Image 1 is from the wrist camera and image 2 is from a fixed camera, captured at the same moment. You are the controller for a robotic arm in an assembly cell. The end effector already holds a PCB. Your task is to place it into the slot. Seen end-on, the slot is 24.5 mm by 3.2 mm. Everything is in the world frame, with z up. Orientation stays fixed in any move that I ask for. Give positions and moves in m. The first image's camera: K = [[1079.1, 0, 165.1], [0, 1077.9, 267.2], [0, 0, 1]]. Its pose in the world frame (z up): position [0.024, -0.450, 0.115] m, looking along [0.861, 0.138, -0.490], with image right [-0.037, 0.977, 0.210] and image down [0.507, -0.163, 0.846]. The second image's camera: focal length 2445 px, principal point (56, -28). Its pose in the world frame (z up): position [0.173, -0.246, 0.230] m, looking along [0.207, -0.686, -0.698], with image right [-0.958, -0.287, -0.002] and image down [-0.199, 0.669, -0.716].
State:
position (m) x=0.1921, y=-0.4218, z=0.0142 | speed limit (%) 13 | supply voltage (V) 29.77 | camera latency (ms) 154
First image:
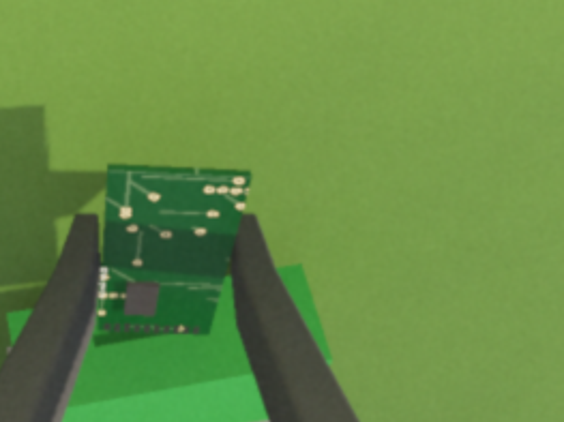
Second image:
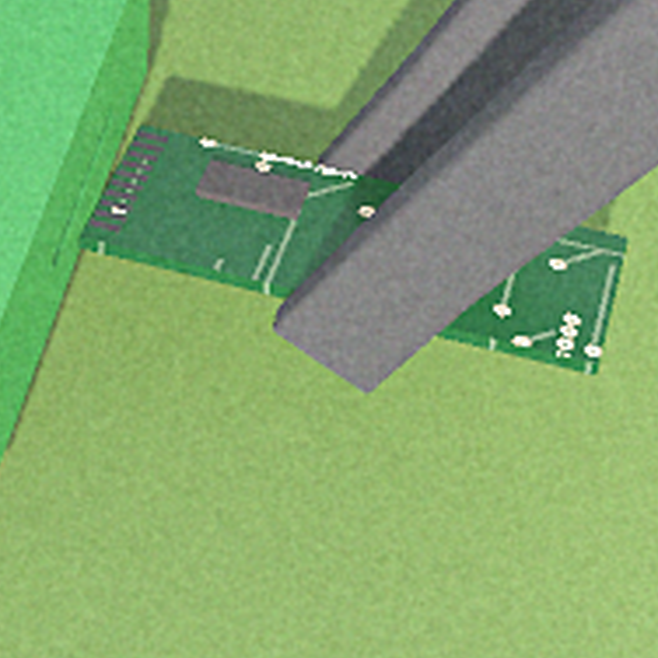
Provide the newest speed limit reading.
13%
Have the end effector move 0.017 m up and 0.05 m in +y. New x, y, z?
x=0.1921, y=-0.3718, z=0.0312
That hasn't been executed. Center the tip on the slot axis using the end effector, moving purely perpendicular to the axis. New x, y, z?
x=0.1921, y=-0.4218, z=0.0127
